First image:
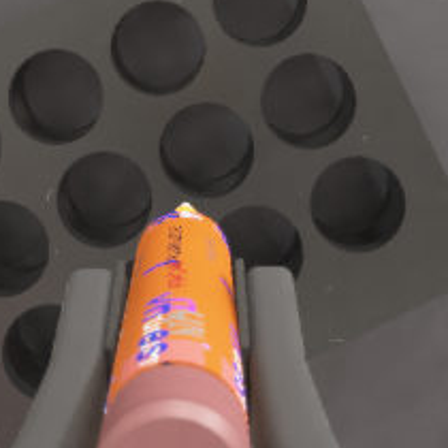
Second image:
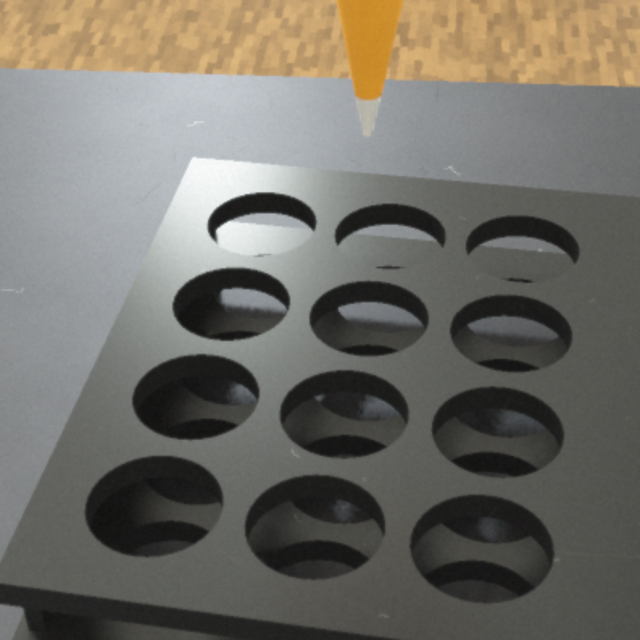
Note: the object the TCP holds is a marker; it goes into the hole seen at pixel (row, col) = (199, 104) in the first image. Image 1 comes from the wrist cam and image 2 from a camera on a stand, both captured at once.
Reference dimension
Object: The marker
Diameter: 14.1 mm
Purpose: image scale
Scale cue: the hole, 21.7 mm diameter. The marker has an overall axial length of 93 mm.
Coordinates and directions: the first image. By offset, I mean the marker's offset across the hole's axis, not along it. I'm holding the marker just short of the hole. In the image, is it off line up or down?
up

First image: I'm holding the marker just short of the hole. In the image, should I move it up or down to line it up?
down

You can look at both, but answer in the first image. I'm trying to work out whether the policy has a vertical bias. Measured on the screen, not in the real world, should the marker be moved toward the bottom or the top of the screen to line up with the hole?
Bottom

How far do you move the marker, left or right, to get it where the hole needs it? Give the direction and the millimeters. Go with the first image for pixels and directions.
18.7 mm left

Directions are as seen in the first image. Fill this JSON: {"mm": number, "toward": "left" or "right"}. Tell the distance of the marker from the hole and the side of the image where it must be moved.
{"mm": 18.7, "toward": "left"}

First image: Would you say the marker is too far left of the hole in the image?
No
